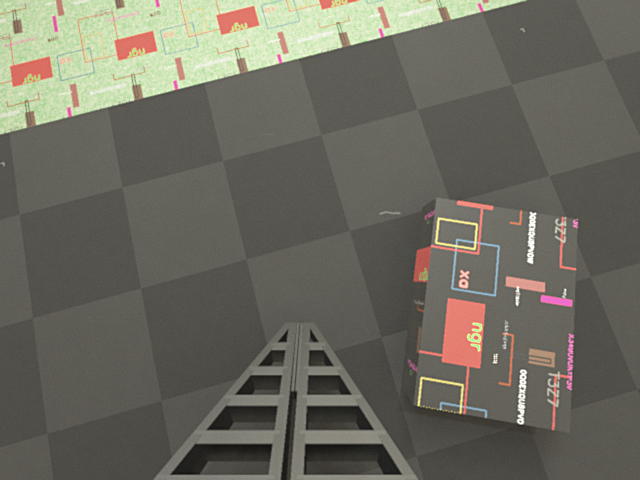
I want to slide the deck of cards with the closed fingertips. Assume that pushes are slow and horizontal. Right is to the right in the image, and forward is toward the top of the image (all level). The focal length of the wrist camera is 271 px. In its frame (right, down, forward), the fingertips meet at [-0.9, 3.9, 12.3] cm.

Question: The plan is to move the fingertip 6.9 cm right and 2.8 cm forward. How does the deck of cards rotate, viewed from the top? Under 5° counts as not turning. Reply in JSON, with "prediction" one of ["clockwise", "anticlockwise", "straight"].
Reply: {"prediction": "clockwise"}

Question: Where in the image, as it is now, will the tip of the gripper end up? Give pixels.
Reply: [449, 264]
